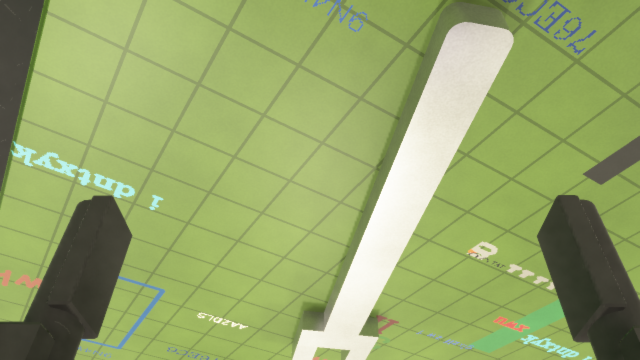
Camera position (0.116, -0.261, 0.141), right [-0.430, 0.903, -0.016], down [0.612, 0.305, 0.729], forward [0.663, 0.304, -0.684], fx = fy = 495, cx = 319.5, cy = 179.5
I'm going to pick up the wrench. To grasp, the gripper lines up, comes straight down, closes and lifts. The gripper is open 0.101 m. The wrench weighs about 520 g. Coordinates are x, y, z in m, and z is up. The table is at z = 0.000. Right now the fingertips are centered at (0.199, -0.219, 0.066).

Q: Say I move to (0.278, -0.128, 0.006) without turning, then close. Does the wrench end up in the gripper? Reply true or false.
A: true
